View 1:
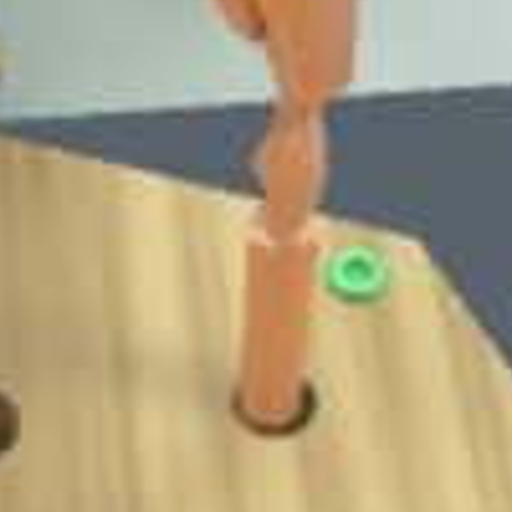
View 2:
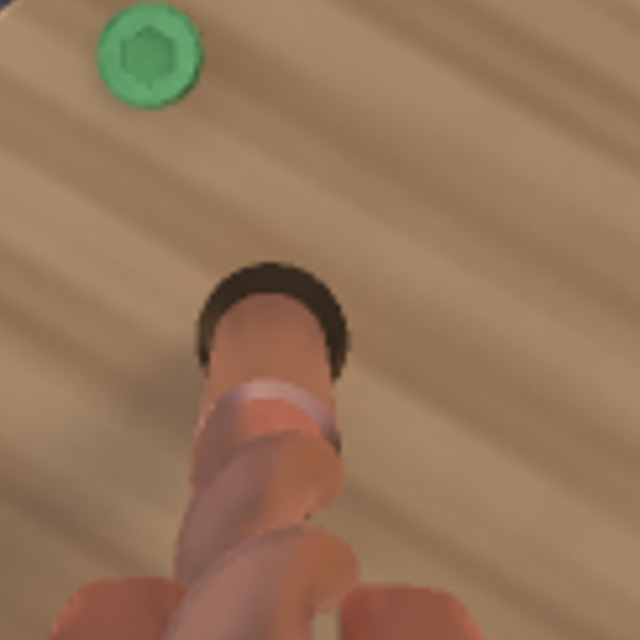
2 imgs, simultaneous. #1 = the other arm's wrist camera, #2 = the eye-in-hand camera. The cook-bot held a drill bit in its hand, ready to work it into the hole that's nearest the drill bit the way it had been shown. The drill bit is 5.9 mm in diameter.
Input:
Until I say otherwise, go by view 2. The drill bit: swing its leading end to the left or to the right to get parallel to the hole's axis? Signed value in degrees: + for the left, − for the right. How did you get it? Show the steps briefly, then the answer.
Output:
Leading end at (269,348)
50 mm back along its center line: (265,599)
If it were straight, that would be at (268,601)
The difference has a component of 3.6 px to the left
At about 33.31 px/mm, that's 3.6 / 33.31 = 0.1 mm
Its back end leans asin(0.1 / 50) = 0° that way
=> 0
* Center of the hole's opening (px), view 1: (274,401)
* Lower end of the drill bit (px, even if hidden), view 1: (269,402)
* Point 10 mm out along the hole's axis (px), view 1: (279,341)
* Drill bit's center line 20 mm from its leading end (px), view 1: (279,277)
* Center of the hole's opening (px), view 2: (271,339)
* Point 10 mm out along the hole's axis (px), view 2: (272,370)
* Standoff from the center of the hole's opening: 0.2 mm
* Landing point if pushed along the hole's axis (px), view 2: (269,348)
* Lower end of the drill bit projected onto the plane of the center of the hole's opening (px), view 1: (269,403)
